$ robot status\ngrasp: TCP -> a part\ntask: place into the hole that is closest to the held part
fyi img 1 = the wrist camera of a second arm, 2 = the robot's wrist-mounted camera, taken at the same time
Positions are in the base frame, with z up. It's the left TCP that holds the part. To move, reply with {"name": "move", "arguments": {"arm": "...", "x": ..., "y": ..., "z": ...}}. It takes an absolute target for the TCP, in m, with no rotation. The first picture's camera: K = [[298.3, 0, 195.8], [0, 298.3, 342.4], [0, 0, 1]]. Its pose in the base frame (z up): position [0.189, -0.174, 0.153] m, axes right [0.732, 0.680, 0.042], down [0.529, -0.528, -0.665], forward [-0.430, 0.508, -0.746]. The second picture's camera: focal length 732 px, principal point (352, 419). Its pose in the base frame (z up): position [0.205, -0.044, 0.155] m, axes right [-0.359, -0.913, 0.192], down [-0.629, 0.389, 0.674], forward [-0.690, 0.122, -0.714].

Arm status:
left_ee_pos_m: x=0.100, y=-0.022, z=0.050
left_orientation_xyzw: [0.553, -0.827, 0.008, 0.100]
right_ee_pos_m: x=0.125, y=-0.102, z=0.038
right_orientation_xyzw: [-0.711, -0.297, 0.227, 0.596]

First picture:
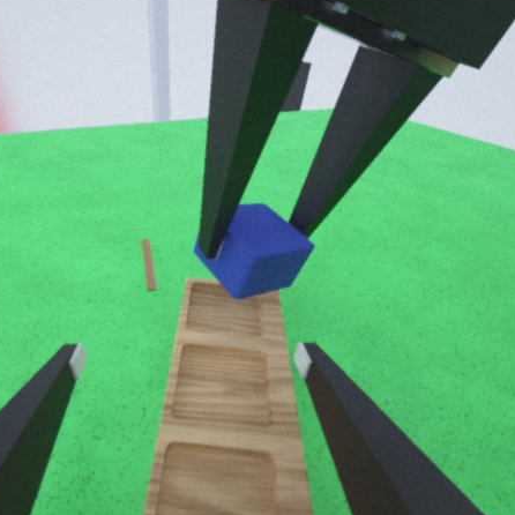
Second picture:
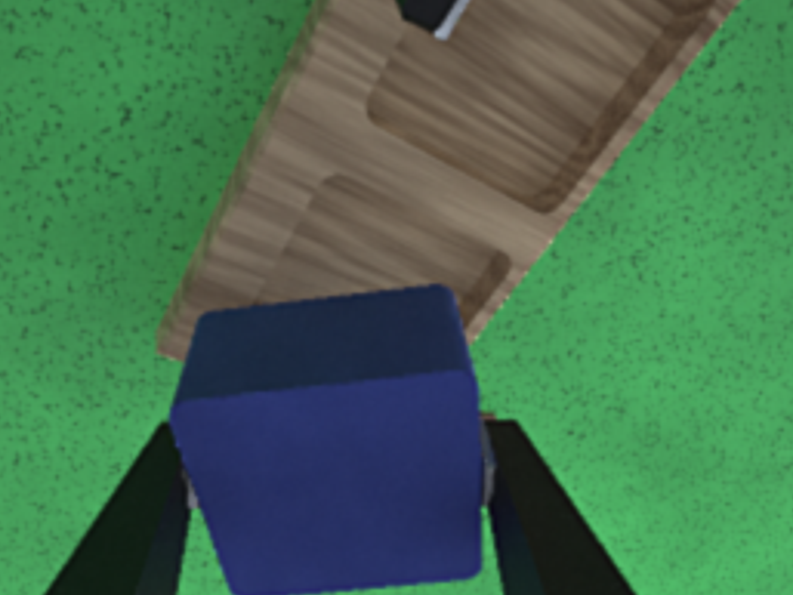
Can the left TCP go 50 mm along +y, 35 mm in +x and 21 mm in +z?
{"name": "move", "arguments": {"arm": "left", "x": 0.135, "y": 0.028, "z": 0.071}}
